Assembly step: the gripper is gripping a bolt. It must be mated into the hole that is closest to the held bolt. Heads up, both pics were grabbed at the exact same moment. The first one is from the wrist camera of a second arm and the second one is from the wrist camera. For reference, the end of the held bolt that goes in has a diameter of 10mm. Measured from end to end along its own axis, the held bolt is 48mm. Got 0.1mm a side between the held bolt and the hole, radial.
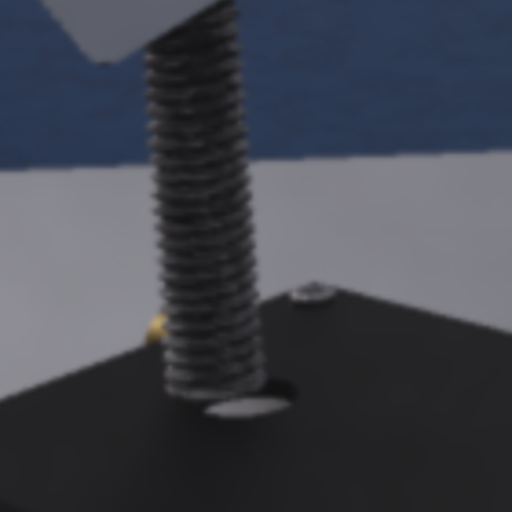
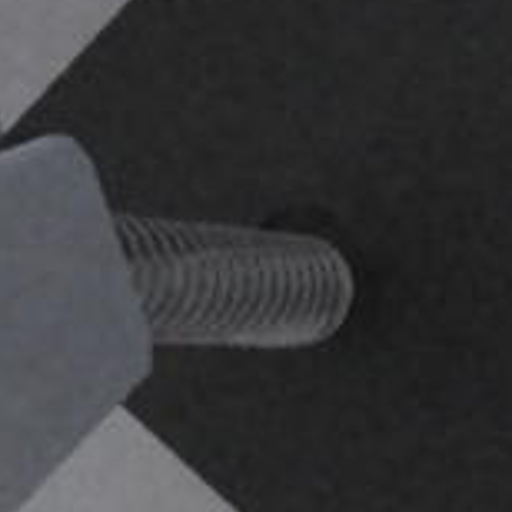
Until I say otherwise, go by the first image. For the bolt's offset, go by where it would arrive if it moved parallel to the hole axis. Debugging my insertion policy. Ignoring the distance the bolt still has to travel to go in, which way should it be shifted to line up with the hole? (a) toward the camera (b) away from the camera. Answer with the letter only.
b
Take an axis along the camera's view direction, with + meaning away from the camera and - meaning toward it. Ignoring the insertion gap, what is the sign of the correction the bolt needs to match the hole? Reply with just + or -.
+
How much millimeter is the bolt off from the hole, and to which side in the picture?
3 mm to the left
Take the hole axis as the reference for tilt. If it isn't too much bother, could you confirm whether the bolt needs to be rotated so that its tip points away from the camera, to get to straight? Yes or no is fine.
Yes
